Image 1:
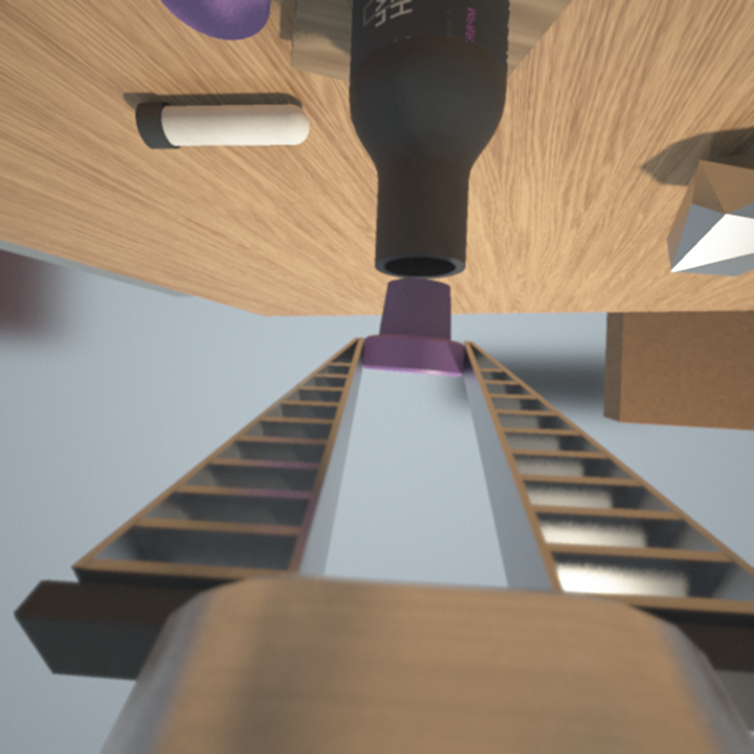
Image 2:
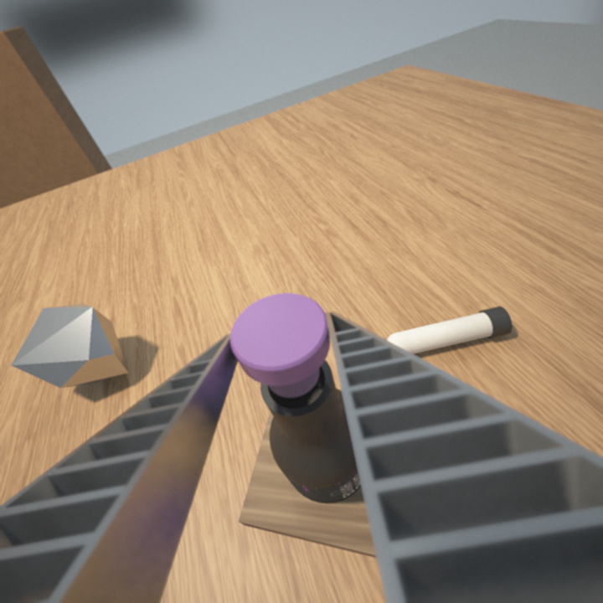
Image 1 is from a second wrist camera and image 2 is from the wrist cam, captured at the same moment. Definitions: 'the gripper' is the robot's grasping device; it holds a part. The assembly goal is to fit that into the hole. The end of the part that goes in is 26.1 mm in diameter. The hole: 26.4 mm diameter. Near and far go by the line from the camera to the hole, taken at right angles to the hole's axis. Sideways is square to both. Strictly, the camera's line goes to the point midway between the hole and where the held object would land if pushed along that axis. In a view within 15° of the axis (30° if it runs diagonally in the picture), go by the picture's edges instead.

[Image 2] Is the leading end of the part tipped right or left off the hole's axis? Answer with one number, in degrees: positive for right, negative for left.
-3
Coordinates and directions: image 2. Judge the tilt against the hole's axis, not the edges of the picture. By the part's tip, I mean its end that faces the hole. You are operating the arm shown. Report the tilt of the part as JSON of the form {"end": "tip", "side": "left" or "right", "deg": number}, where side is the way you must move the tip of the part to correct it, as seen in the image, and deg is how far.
{"end": "tip", "side": "right", "deg": 3}
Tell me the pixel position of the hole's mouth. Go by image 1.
(419, 267)
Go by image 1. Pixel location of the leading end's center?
(419, 285)
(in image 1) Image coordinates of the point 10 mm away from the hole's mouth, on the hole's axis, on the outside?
(418, 295)
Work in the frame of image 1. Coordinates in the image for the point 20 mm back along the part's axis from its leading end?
(414, 340)
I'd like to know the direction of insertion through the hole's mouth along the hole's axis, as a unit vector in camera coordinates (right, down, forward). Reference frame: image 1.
[0.04, -1.00, 0.01]
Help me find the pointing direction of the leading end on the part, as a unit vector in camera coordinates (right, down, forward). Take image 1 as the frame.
[0.08, -1.00, -0.01]
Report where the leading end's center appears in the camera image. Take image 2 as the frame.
(292, 373)
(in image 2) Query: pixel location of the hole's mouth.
(296, 380)
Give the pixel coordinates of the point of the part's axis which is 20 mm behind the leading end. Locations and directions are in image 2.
(284, 345)
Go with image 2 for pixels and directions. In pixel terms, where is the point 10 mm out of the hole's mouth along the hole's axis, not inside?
(291, 369)
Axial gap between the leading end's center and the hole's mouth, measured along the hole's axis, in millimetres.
6.6 mm
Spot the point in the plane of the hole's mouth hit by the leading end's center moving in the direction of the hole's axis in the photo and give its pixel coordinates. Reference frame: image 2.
(296, 380)
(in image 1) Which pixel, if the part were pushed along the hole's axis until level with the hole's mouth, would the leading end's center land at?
(419, 267)
